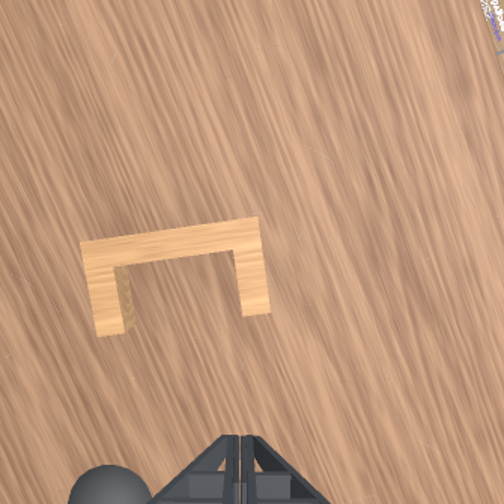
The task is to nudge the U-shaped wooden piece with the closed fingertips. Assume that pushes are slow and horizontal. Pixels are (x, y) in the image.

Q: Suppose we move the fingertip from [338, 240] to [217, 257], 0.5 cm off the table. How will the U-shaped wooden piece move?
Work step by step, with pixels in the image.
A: In the image, it goes mostly left.
The center of mass is at [177, 262].
The push's line passes through the center of mass.
Pushing left, through the center of mass, slides it with almost no turn.
Answer: It slides along with almost no turn.
